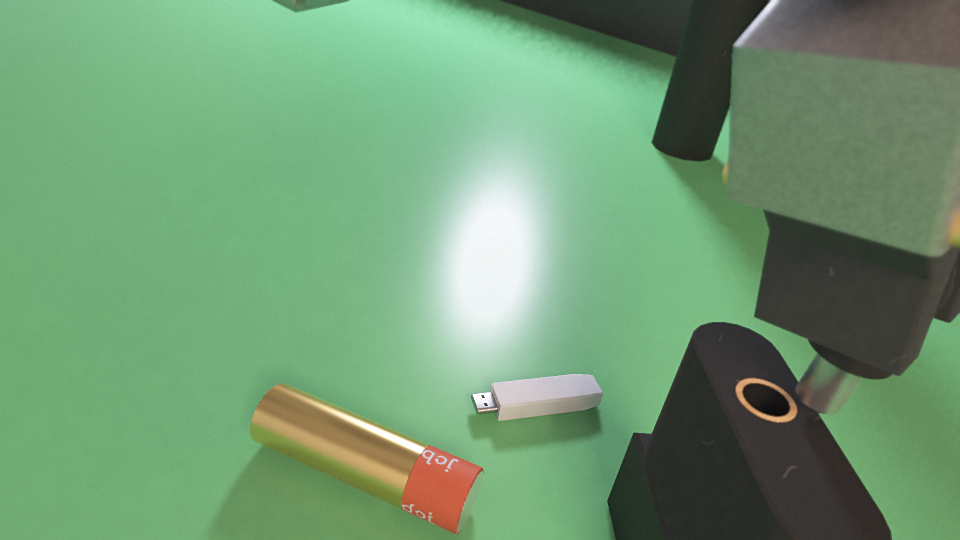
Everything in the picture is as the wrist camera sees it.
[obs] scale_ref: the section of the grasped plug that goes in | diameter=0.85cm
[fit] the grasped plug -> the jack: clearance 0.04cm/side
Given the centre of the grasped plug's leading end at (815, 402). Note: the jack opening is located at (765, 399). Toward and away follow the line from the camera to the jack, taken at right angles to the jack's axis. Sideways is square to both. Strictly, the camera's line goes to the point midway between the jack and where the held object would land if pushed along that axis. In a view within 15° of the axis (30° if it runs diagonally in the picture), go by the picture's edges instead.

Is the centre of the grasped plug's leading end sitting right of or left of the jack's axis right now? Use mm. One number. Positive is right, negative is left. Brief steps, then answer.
Leading end at (815, 402), jack at (765, 399)
Gap along the axis ≈ 2.1 mm
Pushed straight in, it lands at (810, 409)
Its miss has a component of 44.0 px right
Scale that way ≈ 5.75 px/mm
Offset = 44.0 / 5.75 = 7.7 mm
Answer: 7.7
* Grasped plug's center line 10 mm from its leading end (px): (839, 365)
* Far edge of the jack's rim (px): (773, 387)
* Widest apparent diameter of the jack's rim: 52 px
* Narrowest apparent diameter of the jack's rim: 28 px
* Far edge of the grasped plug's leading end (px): (819, 394)
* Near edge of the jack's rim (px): (758, 411)
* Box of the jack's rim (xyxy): [742, 382, 790, 417]
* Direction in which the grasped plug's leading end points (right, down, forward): [-0.14, 0.81, 0.57]
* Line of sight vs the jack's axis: 54 degrees
